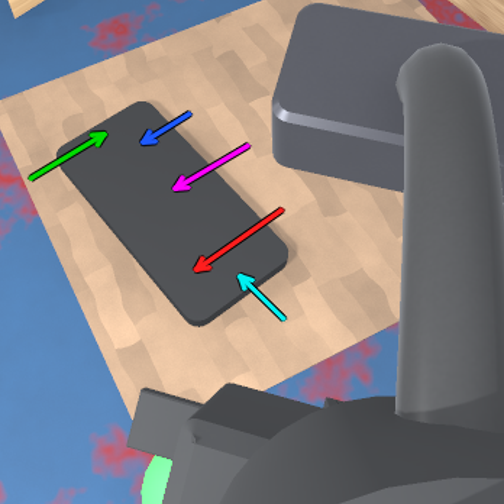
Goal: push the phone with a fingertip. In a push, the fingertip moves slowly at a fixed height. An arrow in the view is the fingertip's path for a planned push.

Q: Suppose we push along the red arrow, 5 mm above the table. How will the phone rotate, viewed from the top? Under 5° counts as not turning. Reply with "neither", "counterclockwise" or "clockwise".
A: clockwise

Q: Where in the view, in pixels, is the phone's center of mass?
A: (167, 205)

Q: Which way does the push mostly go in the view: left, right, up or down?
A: left
